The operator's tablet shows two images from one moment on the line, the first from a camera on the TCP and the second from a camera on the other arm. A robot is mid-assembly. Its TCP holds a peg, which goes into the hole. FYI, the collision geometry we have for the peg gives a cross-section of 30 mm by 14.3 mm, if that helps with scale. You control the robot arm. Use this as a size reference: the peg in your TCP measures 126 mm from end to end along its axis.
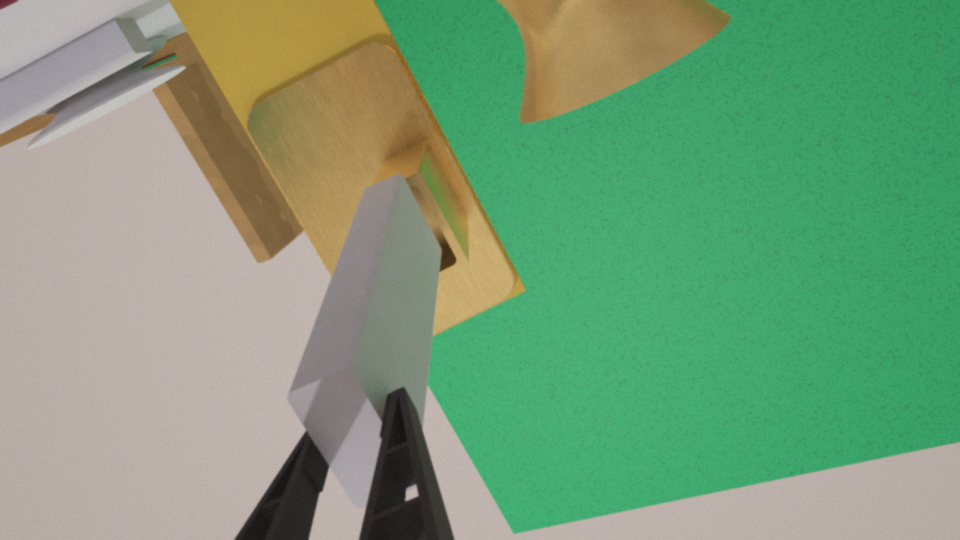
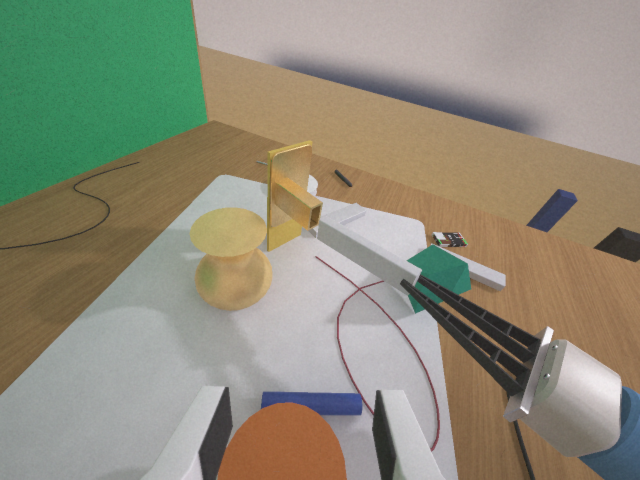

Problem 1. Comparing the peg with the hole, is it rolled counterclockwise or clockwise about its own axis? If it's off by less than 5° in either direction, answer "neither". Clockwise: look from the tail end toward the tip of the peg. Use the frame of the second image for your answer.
neither

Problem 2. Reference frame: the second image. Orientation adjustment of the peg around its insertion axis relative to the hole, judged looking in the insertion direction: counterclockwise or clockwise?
counterclockwise

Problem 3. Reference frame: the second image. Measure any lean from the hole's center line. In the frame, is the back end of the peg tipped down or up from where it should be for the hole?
up

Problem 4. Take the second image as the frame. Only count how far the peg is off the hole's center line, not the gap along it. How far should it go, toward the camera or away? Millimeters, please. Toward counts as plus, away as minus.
+6.2 mm

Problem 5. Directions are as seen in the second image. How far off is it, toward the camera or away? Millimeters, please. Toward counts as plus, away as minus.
-6.2 mm
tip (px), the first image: (402, 222)
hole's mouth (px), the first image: (417, 233)
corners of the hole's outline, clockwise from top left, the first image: (376, 203), (415, 183), (458, 262), (419, 282)
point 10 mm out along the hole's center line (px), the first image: (416, 241)
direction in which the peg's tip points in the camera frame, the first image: [0.00, -0.39, 0.92]
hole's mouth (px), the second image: (315, 216)
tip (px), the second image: (321, 227)
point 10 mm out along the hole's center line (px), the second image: (320, 221)
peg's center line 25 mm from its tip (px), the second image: (337, 237)
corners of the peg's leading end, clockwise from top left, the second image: (319, 219), (326, 215), (324, 235), (316, 239)
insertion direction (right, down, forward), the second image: [-0.70, -0.56, 0.45]
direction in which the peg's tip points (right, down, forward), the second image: [-0.75, -0.47, 0.47]
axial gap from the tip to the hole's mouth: 13.5 mm
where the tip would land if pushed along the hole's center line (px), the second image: (314, 222)
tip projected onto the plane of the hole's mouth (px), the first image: (405, 212)

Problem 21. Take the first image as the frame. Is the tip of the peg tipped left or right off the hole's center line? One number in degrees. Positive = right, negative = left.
1.1

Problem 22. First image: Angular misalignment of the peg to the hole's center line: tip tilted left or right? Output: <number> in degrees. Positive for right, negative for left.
1.1
